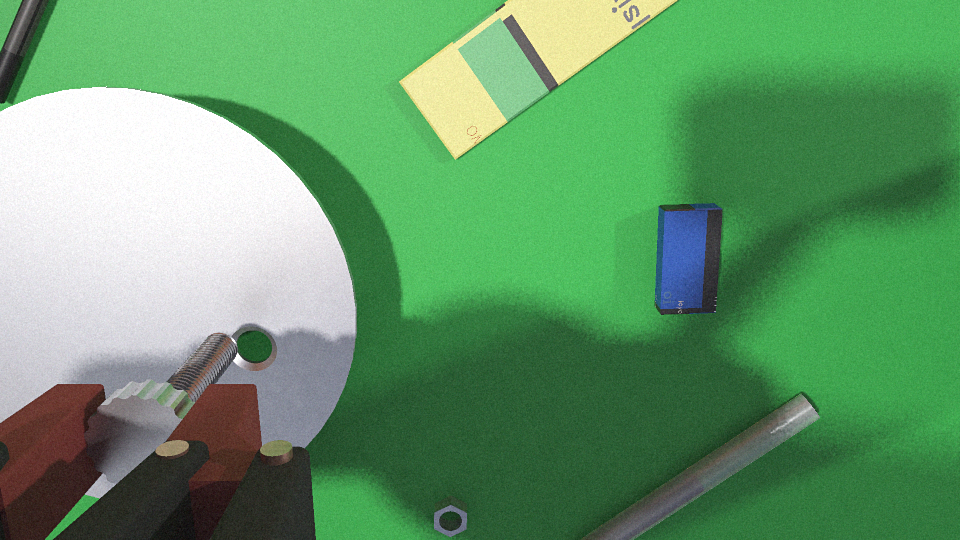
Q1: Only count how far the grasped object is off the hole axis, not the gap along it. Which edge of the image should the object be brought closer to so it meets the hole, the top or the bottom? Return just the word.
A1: bottom
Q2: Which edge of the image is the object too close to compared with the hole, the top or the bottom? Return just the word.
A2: top
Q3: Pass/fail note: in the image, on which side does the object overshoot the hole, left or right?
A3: Left
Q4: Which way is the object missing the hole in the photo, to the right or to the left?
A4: It's missing it to the left.
